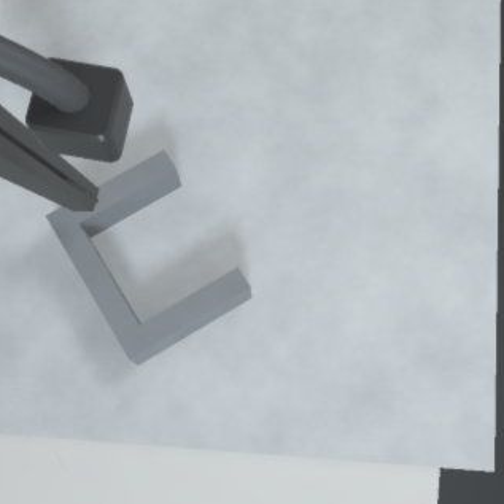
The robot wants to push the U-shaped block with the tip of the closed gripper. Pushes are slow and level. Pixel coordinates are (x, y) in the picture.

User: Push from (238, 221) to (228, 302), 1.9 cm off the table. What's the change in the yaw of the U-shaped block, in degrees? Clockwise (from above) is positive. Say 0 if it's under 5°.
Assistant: 17
